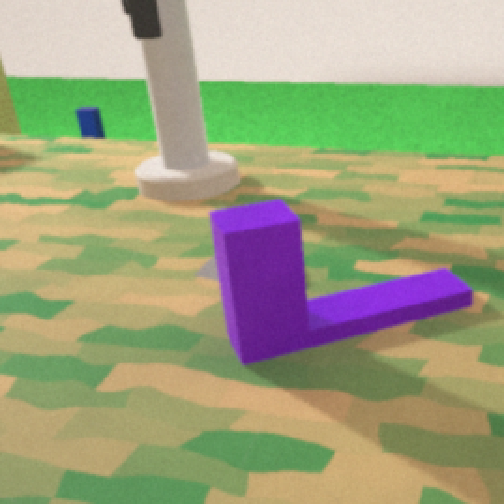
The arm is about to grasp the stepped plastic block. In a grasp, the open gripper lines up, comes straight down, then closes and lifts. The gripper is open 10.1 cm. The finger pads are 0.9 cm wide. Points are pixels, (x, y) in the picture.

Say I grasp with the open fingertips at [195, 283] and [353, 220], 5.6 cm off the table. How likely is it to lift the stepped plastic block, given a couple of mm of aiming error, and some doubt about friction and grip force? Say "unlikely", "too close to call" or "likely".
likely
